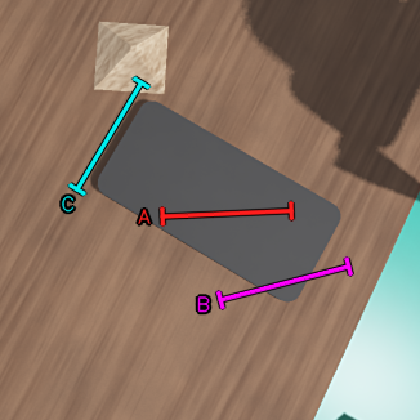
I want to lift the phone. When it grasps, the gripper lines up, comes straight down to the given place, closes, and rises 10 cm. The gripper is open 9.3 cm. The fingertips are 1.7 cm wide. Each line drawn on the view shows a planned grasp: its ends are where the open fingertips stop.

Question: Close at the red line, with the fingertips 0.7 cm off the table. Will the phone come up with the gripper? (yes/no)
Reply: no
